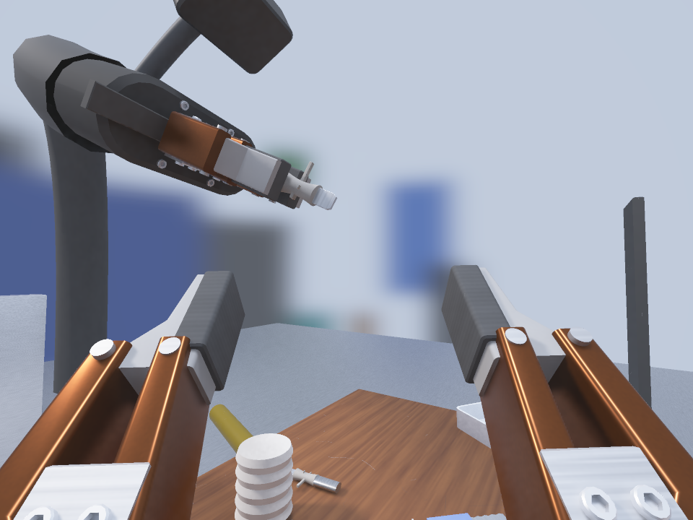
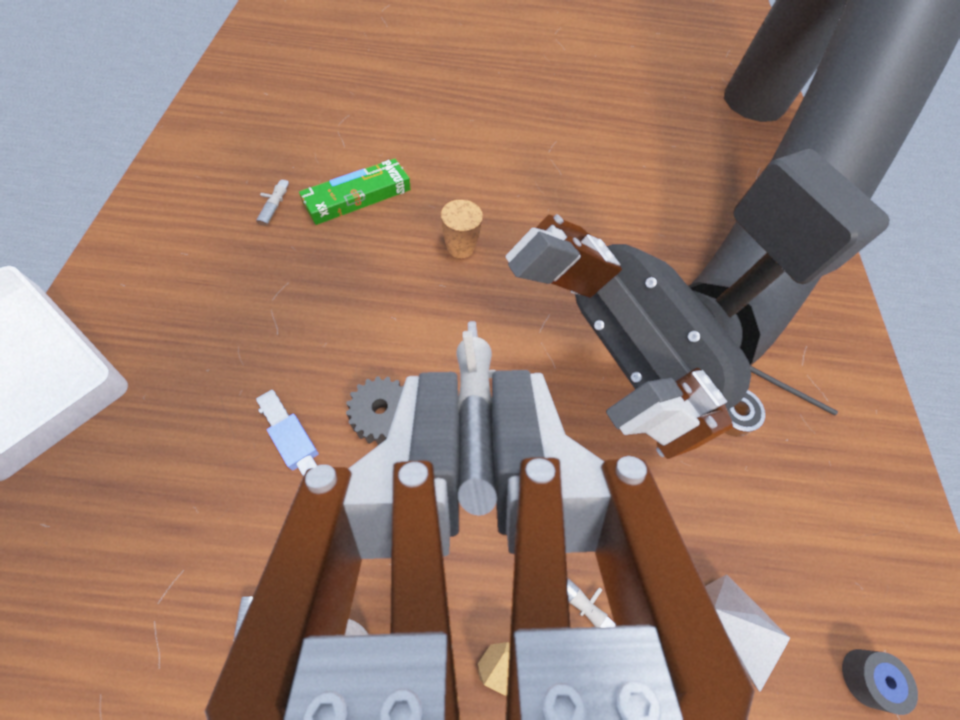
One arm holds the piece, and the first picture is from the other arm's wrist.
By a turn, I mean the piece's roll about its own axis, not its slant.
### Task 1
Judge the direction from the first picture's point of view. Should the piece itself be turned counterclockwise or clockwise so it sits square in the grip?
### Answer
counterclockwise
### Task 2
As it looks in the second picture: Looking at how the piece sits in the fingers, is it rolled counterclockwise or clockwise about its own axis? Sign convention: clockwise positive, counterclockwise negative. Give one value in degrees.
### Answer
-6
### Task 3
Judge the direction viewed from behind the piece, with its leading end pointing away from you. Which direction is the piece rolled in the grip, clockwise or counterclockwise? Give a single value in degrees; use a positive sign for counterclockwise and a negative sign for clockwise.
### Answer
+6
